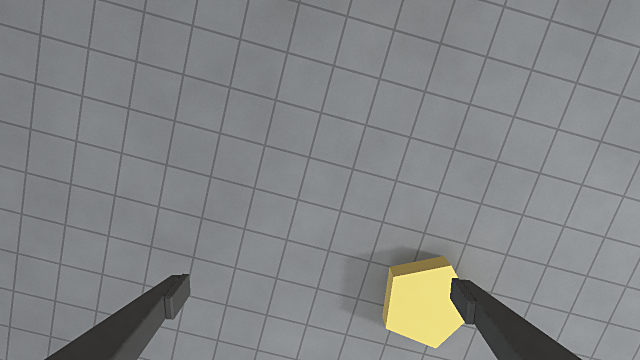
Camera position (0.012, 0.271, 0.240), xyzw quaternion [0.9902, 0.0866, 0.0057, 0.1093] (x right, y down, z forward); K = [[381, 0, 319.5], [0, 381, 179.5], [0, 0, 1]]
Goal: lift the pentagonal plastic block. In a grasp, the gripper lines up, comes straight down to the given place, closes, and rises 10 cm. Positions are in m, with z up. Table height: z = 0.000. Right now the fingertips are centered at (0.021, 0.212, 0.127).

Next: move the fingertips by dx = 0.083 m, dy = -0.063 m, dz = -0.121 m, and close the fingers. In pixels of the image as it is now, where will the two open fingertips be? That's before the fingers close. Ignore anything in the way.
(364, 300) and (488, 302)

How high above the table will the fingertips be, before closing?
0.006 m

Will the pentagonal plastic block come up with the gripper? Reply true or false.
true
